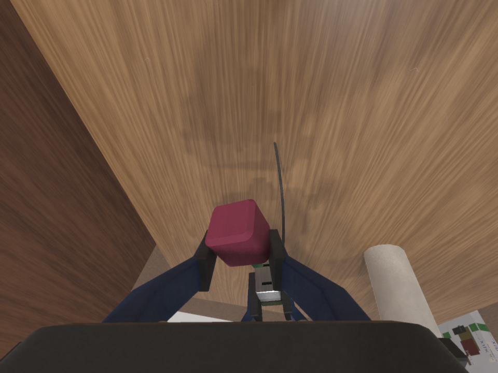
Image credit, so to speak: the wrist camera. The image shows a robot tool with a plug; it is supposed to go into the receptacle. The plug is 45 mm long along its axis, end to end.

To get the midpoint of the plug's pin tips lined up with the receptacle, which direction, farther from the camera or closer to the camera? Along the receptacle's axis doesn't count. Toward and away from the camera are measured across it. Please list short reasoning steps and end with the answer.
Tip at [259, 257], receptacle at [266, 273]
Gap along the axis ≈ 15.7 mm
Pushed straight in, it lands at [262, 268]
Its miss has a component of 6.5 px farther from the camera
Scale that way ≈ 1.38 px/mm
Offset = 6.5 / 1.38 = 4.7 mm
Answer: Closer
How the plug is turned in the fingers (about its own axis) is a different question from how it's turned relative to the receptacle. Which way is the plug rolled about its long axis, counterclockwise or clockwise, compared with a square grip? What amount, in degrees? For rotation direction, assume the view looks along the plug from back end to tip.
Clockwise, 6°
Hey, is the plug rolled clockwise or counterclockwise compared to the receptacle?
Clockwise
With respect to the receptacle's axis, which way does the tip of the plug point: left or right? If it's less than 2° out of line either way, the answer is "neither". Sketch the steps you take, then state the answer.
Tip at [259, 257]
30 mm back along its center line: [240, 233]
If it were straight, that would be at [250, 231]
The difference has a component of 10.3 px left
At about 1.76 px/mm, that's 10.3 / 1.76 = 5.9 mm
Its back end leans asin(5.9 / 30) = 11° that way, so its tip points right
Answer: Right
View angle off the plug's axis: 34°
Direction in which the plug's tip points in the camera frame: [0.39, 0.68, 0.62]
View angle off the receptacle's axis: 25°
